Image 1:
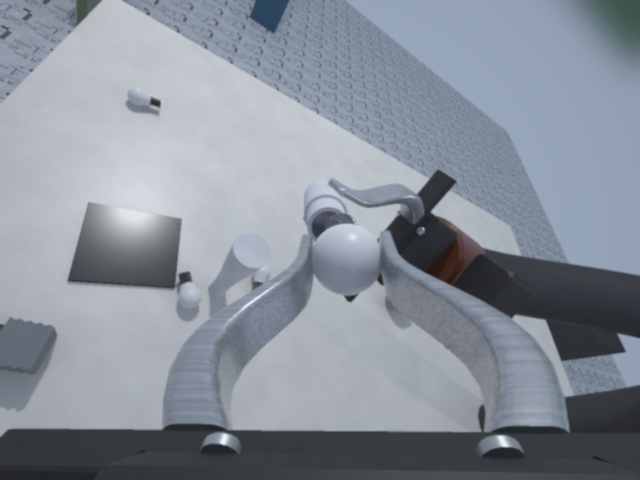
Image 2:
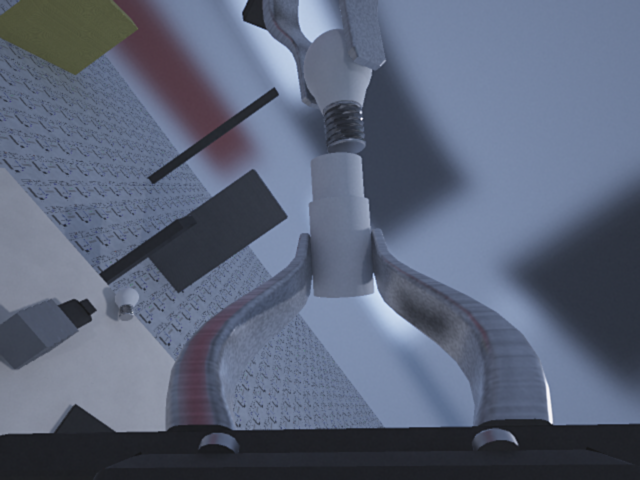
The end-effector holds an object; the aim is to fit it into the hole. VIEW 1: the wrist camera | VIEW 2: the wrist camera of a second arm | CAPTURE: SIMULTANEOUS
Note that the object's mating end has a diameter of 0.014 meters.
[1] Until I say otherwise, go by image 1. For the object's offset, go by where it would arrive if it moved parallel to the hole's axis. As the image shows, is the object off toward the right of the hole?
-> Yes

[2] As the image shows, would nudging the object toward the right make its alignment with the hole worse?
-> Yes

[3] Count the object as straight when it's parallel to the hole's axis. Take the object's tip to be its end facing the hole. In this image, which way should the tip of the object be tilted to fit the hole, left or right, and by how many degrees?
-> Left, 3 degrees

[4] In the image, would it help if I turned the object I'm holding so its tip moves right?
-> No
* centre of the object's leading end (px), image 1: [341, 227]
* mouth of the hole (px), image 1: [328, 227]
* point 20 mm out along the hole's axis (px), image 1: [332, 245]
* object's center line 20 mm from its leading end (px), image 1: [344, 247]
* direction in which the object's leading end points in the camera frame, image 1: [0.00, -0.41, 0.91]
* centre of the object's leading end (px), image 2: [346, 149]
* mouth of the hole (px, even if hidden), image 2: [335, 161]
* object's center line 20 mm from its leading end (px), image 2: [340, 94]
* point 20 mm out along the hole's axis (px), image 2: [332, 107]
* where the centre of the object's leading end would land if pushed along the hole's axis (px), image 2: [346, 157]
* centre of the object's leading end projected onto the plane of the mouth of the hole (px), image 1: [340, 225]

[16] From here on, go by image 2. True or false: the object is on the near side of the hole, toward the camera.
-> True

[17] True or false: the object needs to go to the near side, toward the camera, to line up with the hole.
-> False
